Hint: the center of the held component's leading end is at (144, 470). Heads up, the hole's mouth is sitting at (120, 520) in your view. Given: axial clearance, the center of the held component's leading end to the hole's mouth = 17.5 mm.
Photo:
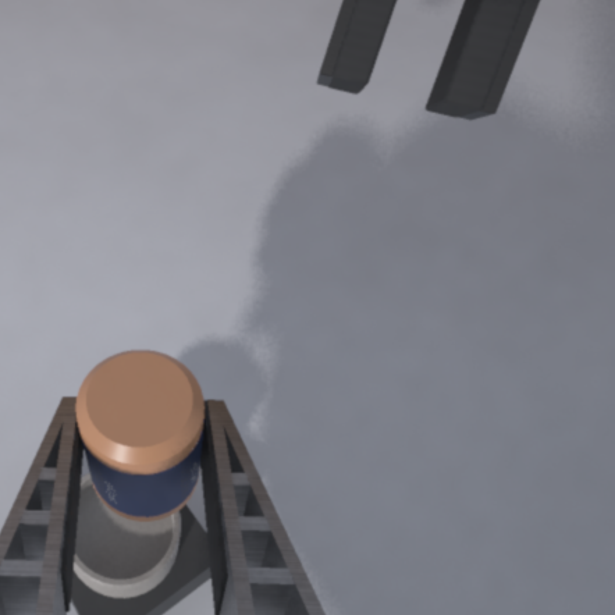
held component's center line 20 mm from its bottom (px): (141, 424)
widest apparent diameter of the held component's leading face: 88 px
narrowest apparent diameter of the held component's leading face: 85 px
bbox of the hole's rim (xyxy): [67, 468, 174, 579]
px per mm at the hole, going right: 4.4
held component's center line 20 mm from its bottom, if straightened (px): (145, 428)
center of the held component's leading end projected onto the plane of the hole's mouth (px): (144, 498)
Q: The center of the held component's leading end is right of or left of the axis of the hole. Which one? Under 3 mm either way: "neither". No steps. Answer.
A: right
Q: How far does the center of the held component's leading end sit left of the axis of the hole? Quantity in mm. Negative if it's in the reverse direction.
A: -5.7
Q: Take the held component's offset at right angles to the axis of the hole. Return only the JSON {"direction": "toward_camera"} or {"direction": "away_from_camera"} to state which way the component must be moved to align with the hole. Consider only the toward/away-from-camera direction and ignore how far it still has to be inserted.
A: {"direction": "toward_camera"}
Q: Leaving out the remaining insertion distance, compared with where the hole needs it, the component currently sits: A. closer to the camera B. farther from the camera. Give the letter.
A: B
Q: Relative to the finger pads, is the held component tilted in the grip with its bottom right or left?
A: right
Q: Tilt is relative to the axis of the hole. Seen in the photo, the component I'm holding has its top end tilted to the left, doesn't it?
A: Yes
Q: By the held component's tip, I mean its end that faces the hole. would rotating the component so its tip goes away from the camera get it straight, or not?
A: yes
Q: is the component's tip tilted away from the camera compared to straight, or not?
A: no
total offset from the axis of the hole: 7.4 mm
